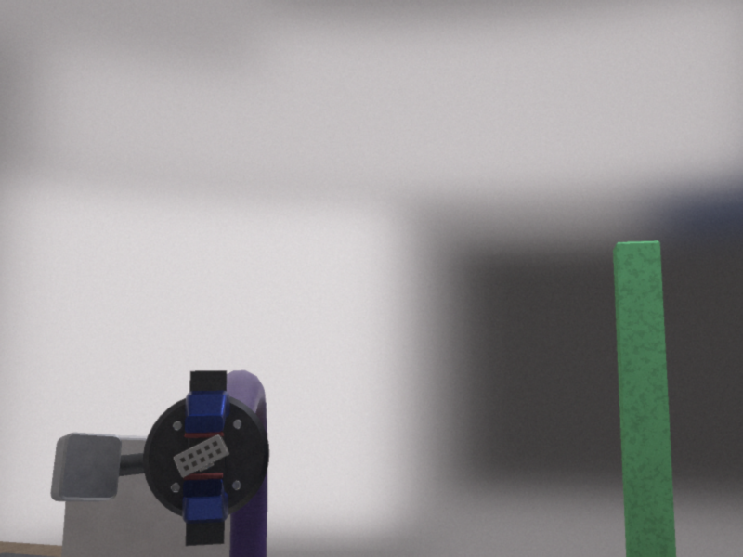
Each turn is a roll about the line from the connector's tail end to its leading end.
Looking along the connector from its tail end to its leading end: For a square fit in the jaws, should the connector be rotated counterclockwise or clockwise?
counterclockwise
